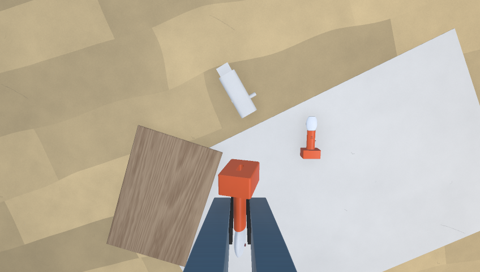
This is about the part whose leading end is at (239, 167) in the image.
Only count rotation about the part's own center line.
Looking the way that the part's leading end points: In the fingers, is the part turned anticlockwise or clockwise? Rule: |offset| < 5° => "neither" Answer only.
anticlockwise

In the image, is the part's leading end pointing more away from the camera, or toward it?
toward
